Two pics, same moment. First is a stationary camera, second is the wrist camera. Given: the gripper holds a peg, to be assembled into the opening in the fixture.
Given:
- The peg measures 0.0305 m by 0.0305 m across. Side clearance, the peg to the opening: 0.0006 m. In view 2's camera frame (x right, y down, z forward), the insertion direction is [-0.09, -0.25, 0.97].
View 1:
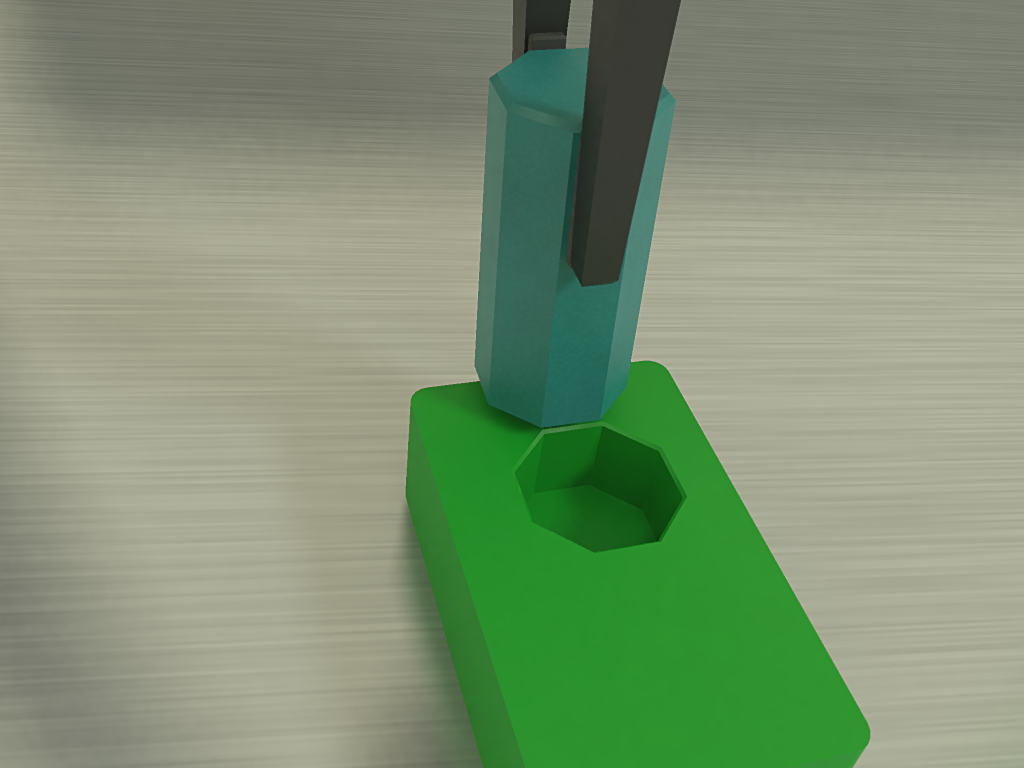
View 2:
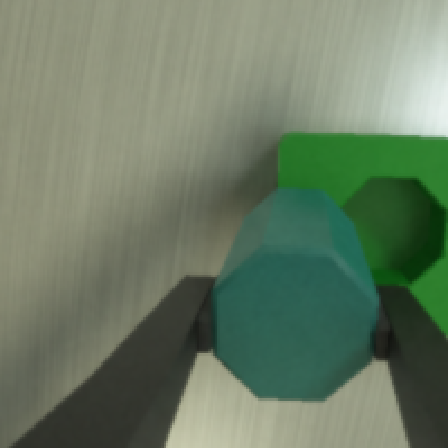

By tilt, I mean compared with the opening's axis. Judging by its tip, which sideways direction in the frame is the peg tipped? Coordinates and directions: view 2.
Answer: Right
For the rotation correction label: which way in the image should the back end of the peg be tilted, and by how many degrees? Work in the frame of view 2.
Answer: Right, 3°
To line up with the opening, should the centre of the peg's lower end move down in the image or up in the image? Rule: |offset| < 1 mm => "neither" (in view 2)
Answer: up
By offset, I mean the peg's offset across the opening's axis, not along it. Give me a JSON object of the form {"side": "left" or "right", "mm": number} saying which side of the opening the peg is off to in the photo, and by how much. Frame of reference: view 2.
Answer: {"side": "left", "mm": 27.6}
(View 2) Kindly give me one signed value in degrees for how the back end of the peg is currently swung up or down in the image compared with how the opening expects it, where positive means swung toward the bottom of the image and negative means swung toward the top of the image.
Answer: +2°
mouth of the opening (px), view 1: (599, 483)
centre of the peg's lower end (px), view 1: (549, 380)
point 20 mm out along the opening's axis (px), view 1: (616, 412)
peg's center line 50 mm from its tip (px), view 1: (572, 176)
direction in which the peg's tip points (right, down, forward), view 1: [-0.06, 0.76, 0.65]
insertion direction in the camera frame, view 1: [-0.10, 0.73, 0.68]
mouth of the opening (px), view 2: (392, 232)
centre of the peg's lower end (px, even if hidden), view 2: (297, 241)
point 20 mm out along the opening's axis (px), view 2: (405, 247)
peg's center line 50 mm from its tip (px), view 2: (295, 297)
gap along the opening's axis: 3.2 mm
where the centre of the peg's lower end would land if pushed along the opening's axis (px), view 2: (297, 239)
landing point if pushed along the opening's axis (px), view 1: (547, 391)
